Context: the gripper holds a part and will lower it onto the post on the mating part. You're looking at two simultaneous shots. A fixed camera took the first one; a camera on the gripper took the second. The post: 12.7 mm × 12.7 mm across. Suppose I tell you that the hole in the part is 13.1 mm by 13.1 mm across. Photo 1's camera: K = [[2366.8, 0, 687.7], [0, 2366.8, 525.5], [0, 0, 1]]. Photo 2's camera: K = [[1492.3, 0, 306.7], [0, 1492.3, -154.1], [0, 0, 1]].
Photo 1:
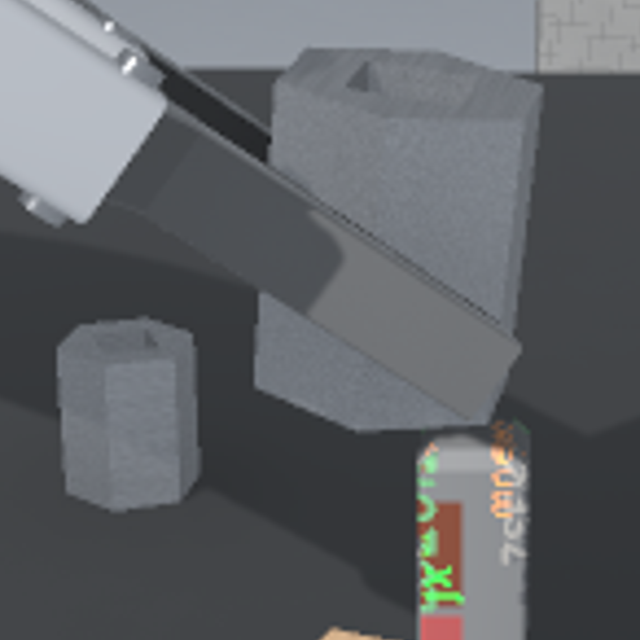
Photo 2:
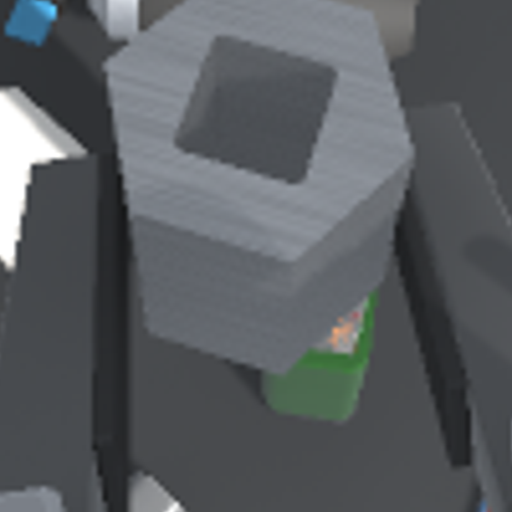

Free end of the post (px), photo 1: [474, 433]
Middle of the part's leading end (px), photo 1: [383, 382]
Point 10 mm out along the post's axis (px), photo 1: [475, 352]
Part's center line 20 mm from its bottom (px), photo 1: [399, 221]
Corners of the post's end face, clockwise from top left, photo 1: [430, 415], [520, 417], [521, 452], [428, 451]
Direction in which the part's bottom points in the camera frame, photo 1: [-0.14, 0.90, 0.42]
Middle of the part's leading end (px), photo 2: [252, 242]
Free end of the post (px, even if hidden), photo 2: [339, 171]
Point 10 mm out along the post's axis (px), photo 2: [342, 144]
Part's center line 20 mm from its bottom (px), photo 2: [255, 173]
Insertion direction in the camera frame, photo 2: [-0.02, 0.50, 0.87]
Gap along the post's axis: 2.6 mm
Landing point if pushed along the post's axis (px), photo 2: [252, 248]
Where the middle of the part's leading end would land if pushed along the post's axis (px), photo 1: [383, 403]

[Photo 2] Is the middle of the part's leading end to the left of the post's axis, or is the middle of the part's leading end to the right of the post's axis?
Left

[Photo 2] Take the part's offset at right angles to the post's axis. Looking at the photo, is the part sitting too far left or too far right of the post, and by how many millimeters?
Too far left, 9.9 mm

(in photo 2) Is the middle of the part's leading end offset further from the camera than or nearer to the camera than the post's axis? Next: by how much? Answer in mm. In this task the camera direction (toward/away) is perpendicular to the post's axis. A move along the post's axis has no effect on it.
9.9 mm nearer

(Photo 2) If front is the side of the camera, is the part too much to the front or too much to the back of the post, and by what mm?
Too much to the front, 9.9 mm.

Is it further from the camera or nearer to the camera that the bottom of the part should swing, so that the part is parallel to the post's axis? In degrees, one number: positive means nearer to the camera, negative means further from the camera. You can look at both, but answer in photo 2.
-5

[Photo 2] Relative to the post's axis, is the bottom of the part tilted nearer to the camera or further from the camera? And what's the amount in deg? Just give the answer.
5° nearer

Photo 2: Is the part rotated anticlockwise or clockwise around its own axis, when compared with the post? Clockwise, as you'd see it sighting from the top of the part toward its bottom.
Clockwise

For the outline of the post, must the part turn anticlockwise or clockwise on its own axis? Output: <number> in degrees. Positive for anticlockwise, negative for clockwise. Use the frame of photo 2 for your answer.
9
